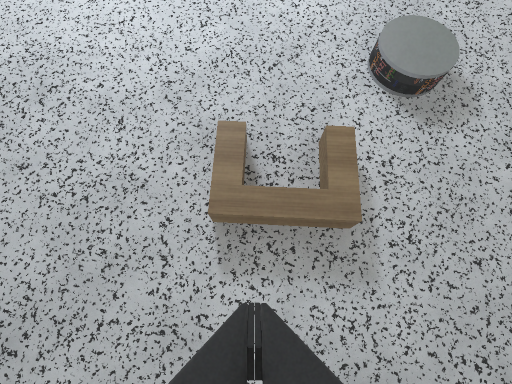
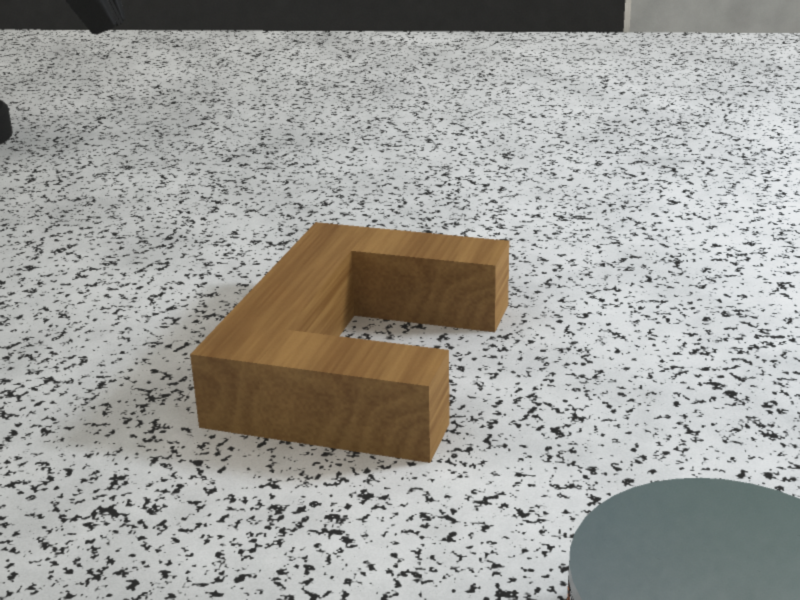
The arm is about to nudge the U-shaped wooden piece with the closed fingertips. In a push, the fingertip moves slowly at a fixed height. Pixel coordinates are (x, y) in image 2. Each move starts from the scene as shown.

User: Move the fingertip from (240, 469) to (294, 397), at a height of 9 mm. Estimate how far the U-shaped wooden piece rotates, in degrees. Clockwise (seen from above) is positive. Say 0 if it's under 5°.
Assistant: 0

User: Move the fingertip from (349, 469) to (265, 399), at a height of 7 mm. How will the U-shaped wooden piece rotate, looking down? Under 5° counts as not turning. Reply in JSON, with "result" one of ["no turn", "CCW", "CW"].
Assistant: {"result": "CW"}

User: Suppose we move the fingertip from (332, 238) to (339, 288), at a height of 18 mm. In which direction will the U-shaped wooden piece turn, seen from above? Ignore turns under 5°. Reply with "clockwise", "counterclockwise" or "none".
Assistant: none

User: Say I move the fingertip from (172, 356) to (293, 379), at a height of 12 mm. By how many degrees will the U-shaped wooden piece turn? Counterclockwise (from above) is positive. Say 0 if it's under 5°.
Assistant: 20

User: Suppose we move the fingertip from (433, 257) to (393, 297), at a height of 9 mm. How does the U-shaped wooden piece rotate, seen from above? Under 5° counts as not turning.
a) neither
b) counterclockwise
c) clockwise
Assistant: a
